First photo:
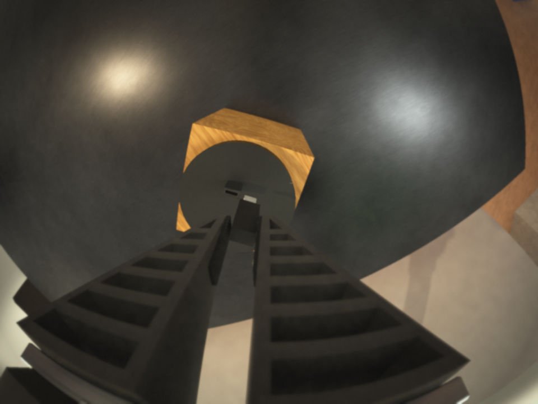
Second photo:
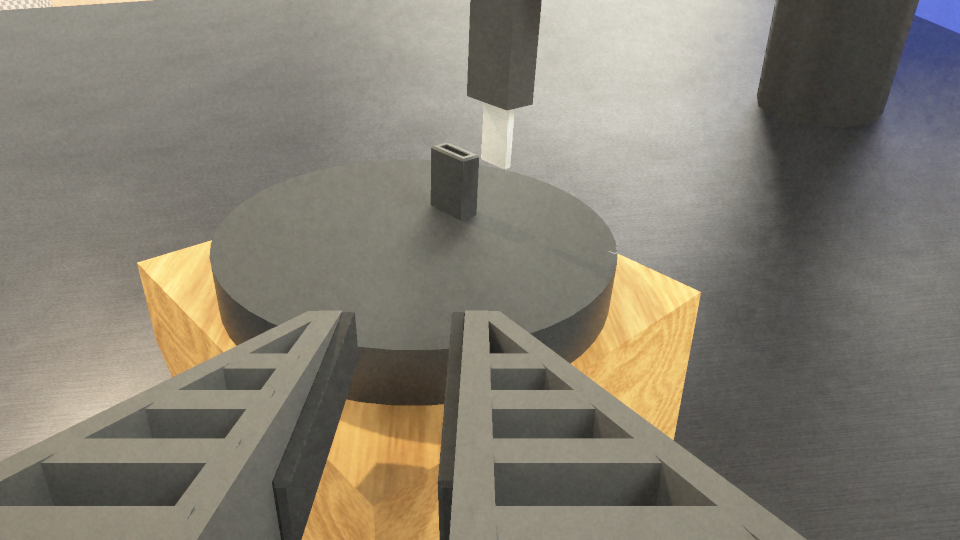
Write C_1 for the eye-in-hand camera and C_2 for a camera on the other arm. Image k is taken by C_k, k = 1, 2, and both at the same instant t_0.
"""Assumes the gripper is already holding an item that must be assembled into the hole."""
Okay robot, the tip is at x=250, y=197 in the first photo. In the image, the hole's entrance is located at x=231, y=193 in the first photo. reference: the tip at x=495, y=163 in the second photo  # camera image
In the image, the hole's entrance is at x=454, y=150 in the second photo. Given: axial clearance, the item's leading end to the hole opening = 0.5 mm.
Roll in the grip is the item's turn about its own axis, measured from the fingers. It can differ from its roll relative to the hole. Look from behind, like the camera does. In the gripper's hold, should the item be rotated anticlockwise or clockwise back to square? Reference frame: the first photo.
It should be rotated anticlockwise by 19 degrees.
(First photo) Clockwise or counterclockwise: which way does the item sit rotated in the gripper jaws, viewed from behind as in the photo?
Clockwise
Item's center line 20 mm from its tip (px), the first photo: x=247, y=214
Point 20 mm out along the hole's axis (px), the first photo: x=224, y=208
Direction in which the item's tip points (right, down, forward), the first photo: [0.00, -0.40, 0.92]
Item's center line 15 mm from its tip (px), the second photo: x=500, y=82
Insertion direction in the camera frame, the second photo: [-0.05, 0.86, 0.50]
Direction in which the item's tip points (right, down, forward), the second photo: [-0.05, 0.86, 0.50]
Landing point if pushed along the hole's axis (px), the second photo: x=495, y=166
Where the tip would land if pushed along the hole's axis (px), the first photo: x=250, y=197
